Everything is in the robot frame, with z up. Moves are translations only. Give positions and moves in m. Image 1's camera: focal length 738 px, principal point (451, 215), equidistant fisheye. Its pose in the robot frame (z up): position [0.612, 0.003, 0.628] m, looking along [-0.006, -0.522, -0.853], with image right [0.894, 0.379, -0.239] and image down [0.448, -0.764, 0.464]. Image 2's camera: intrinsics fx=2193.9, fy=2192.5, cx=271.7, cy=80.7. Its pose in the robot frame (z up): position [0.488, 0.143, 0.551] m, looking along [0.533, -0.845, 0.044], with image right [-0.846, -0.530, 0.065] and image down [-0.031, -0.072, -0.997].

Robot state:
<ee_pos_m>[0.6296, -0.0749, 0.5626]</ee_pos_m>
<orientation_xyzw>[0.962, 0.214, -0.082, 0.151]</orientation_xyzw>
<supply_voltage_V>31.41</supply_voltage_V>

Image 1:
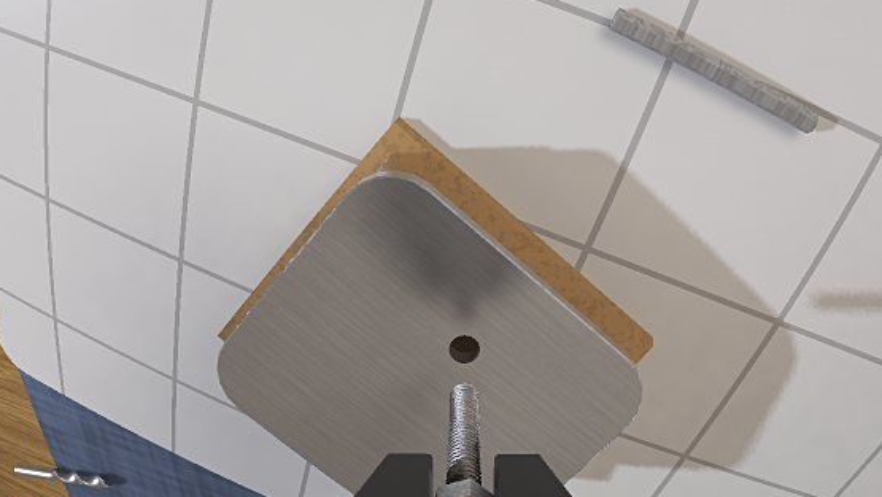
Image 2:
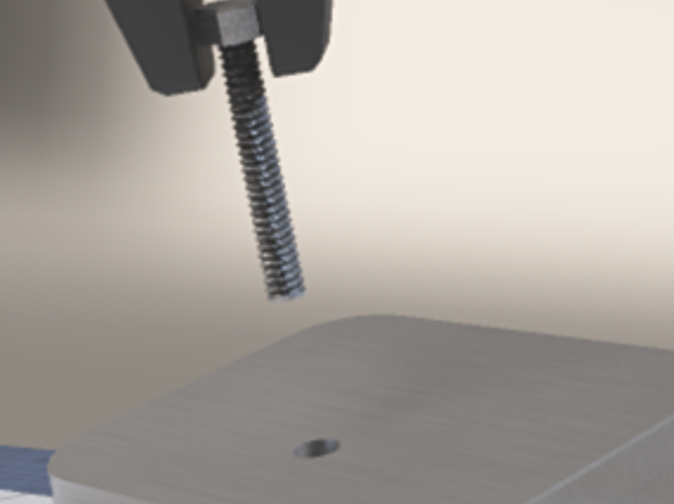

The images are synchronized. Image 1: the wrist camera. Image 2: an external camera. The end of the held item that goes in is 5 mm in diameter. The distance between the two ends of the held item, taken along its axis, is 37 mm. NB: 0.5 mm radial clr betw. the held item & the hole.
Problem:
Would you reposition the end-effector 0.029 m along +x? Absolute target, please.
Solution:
[0.6586, -0.0749, 0.5626]
